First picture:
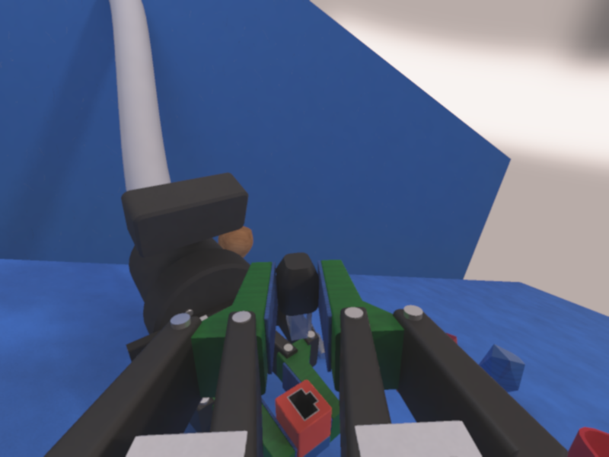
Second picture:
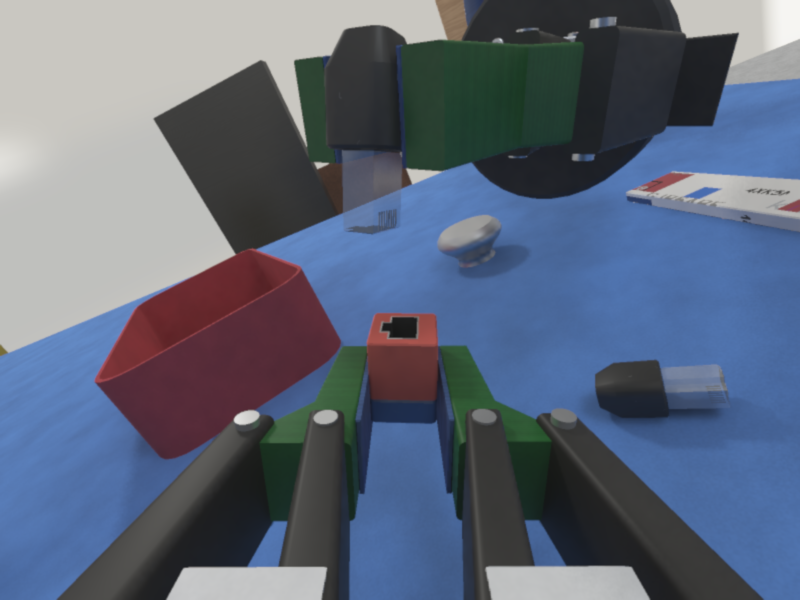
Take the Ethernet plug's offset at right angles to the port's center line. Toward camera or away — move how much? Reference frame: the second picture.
11.1 mm away from the camera.
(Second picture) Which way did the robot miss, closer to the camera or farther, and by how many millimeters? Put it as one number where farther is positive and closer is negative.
-11.1 mm
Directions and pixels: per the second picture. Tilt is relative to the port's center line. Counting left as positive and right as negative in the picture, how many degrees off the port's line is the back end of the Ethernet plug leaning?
-3°
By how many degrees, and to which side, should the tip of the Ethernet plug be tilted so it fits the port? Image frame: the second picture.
3° to the right
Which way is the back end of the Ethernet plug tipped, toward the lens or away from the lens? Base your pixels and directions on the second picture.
Away from the lens
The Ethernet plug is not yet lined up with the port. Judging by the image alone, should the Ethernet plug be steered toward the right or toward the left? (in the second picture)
Toward the right
